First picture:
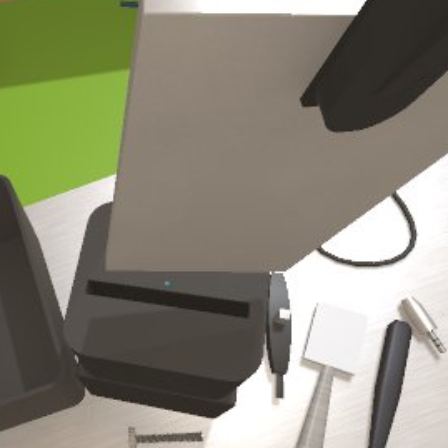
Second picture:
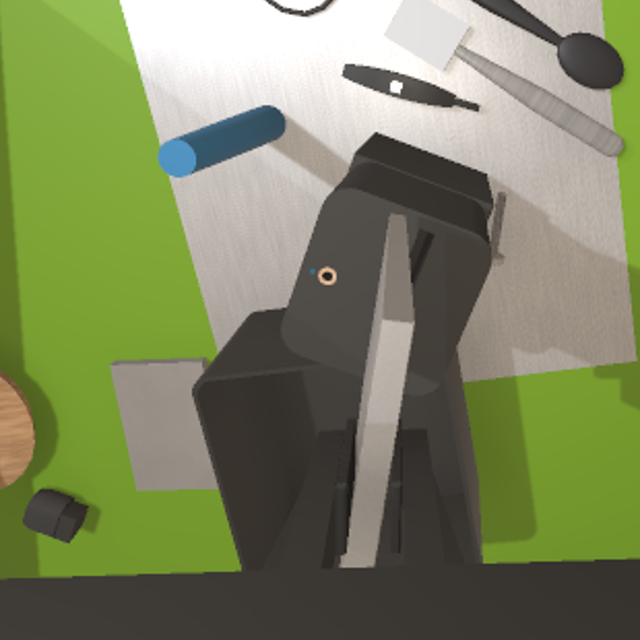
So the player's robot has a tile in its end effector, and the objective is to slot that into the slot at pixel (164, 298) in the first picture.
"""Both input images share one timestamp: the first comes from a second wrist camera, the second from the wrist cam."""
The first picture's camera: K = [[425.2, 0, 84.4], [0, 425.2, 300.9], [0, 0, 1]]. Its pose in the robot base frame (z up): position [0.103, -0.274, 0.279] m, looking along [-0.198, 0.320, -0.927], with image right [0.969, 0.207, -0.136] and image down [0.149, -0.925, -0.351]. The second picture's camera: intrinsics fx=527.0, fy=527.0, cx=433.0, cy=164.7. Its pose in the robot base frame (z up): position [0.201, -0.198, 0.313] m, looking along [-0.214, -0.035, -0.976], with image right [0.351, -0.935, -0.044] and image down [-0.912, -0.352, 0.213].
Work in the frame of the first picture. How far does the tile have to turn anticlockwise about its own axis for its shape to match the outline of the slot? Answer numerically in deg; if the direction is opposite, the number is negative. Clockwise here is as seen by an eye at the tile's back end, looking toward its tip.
-11

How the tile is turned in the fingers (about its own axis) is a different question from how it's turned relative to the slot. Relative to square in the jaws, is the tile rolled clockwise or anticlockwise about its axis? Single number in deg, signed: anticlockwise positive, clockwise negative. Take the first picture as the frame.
-8

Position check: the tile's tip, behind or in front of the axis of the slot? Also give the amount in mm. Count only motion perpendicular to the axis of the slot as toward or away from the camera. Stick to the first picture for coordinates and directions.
behind, 7.2 mm

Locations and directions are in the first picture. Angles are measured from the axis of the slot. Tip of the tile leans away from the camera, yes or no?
Yes

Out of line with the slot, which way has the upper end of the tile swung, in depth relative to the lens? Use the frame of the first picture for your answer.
Toward the lens

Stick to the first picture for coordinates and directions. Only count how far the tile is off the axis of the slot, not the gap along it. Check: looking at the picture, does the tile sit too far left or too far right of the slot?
Too far right

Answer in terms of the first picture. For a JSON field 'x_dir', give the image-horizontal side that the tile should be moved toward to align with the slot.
left

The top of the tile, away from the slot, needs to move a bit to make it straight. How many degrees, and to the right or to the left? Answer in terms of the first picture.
9° to the left

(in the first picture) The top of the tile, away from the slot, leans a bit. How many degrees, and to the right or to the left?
9° to the right
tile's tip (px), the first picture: [194, 264]
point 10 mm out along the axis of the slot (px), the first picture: [165, 288]
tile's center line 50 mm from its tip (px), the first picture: [245, 192]
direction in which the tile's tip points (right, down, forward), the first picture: [0.00, 0.27, 0.96]
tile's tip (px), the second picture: [384, 299]
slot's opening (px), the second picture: [399, 302]
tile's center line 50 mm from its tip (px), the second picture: [379, 363]
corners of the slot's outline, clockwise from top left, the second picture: [420, 229], [434, 234], [380, 371], [366, 366]
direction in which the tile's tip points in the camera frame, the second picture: [-0.07, -0.09, 0.99]
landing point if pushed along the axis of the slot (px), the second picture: [390, 277]
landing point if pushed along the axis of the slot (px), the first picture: [189, 285]
